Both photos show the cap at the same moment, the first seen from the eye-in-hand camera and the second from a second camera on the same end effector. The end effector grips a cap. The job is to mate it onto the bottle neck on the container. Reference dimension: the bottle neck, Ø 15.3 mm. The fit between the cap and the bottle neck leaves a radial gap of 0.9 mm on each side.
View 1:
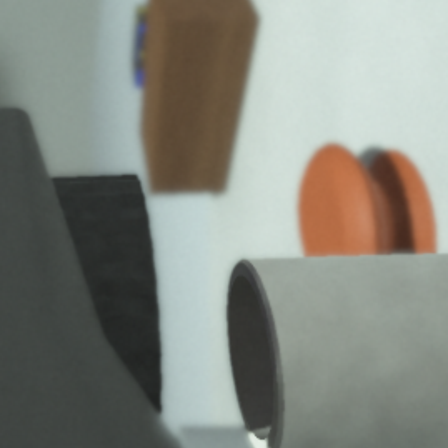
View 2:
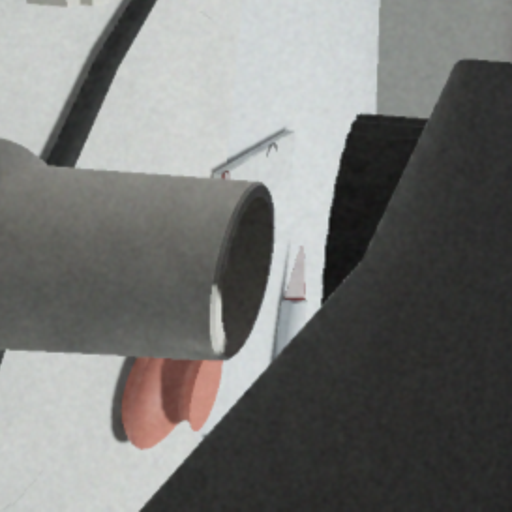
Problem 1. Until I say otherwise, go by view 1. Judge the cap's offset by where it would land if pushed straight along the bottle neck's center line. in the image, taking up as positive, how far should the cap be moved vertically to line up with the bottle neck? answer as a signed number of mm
-4 mm

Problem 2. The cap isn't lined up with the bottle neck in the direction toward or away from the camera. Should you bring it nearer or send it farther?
Nearer

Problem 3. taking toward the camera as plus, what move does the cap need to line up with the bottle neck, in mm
+2 mm

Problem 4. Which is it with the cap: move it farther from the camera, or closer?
Move it closer to the camera, 2 mm.
